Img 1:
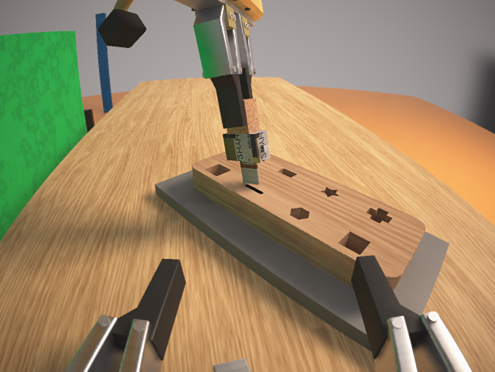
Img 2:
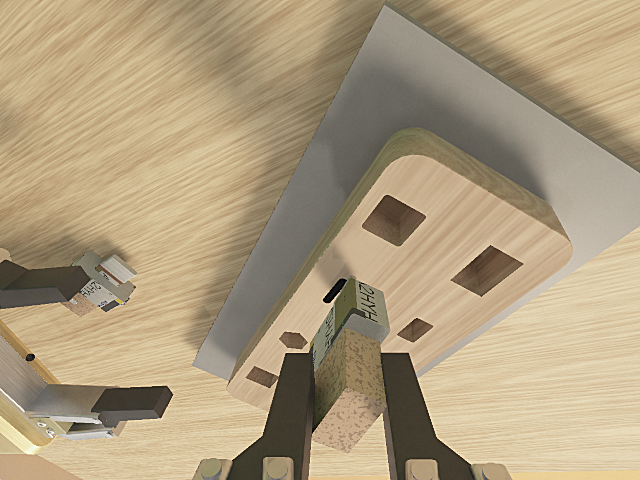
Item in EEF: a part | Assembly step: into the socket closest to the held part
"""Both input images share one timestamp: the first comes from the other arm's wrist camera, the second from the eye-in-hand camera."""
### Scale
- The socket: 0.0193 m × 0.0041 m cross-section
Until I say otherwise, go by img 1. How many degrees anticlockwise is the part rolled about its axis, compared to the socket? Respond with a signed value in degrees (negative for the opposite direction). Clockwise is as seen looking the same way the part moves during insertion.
+3
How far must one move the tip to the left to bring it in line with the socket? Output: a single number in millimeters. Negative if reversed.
-2.2
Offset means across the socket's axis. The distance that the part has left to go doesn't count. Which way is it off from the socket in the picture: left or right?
Left
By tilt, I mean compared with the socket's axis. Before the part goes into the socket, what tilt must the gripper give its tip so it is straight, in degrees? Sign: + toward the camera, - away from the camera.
-10°
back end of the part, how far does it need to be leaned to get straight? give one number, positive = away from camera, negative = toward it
-10°
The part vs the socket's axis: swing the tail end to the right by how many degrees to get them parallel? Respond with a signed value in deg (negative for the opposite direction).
+11
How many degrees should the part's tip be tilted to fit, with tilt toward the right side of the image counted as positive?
-11°
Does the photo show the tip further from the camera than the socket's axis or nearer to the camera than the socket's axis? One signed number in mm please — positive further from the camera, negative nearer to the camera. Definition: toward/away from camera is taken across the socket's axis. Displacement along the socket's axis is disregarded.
+5.5
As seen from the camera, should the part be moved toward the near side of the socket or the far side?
near
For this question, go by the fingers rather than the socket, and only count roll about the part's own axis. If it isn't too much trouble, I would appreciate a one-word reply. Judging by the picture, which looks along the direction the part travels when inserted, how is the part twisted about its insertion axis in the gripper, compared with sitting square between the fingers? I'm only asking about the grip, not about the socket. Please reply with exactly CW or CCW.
CW
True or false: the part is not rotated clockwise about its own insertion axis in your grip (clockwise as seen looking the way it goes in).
False
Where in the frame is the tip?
[251, 183]
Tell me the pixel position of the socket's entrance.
[253, 189]
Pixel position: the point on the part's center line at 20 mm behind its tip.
[248, 160]
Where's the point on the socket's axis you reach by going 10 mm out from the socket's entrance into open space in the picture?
[254, 178]
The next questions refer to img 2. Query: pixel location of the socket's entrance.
[334, 291]
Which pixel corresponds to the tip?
[344, 290]
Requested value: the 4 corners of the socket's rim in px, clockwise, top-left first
[340, 277], [348, 281], [328, 304], [321, 300]
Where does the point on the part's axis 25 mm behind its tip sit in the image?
[345, 326]
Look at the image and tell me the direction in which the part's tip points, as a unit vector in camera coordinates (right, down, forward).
[0.05, -0.45, 0.89]
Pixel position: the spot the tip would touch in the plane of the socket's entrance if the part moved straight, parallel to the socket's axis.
[345, 287]
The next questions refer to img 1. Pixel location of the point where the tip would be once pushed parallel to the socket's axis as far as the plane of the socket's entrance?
[251, 185]
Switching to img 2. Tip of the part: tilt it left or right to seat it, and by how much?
Right by 5°
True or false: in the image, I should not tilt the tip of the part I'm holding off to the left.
True
